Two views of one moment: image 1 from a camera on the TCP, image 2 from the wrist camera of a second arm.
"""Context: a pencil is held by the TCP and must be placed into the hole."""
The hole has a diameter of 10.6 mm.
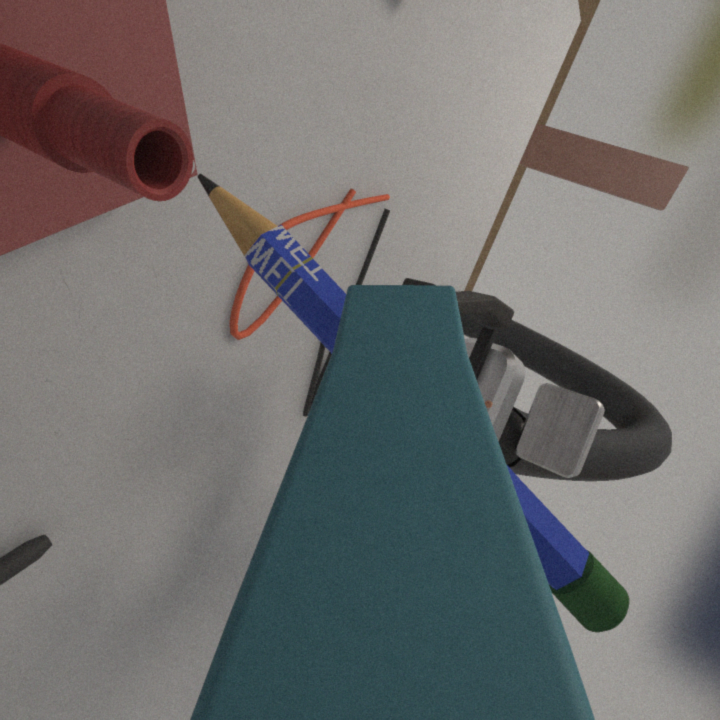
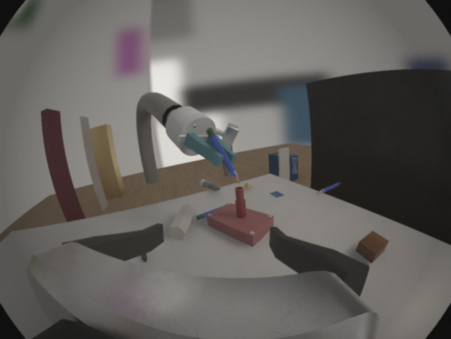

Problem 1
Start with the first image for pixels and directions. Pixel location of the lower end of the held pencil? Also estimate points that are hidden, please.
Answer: (199, 175)

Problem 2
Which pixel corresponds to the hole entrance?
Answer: (162, 162)

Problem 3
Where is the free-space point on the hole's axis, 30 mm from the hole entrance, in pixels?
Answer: (284, 217)

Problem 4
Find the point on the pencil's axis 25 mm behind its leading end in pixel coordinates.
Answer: (291, 274)

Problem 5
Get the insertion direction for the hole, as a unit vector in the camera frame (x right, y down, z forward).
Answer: [-0.83, -0.45, 0.33]

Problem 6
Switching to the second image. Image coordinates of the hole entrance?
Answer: (239, 188)

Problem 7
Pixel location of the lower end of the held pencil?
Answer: (239, 183)

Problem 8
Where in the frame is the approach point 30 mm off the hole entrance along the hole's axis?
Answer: (237, 171)

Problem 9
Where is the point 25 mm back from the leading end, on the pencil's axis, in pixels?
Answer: (233, 172)

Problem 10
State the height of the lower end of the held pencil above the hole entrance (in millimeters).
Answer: 8.7

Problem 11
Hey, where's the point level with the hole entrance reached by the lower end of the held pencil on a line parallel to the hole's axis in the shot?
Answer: (239, 188)

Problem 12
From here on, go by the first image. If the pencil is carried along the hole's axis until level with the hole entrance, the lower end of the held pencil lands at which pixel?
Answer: (167, 161)

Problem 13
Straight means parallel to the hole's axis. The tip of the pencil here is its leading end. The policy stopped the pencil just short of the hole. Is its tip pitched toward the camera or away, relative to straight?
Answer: Its tip is pitched toward the camera.

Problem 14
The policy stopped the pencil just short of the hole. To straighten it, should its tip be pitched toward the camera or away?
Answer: Its tip should be pitched away from the camera.

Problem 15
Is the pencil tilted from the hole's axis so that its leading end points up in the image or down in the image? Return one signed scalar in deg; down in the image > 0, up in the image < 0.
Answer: -21.9

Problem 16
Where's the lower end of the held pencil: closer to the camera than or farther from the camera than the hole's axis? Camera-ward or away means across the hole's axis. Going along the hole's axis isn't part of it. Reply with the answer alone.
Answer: farther

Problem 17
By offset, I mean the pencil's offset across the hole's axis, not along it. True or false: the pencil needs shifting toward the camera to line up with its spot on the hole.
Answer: True
